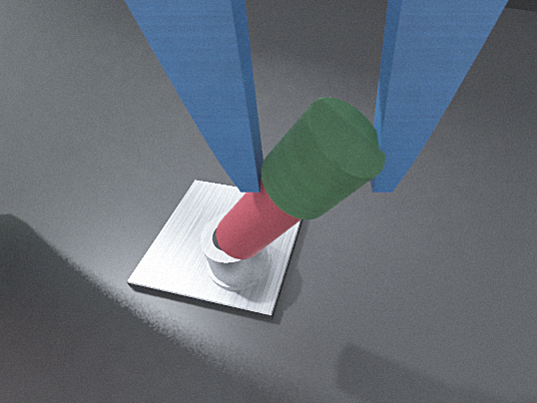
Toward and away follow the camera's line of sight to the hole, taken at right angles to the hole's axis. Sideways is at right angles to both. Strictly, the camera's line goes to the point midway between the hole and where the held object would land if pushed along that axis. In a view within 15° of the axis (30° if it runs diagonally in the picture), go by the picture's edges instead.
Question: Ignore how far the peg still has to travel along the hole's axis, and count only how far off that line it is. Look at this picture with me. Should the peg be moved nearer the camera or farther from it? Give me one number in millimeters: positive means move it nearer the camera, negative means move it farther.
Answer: -32.8 mm

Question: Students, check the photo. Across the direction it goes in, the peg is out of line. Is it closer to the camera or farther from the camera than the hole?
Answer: Closer

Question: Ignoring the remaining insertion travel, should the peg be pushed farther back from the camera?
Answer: Yes.

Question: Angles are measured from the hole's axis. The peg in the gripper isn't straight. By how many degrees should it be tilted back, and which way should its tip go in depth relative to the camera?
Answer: 22°, tip toward the camera

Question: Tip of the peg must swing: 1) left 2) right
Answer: 2

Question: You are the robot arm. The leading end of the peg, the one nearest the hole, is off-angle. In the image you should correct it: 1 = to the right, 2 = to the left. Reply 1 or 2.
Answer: 1

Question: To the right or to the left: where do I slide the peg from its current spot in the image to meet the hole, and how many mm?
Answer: To the left, 3.6 mm
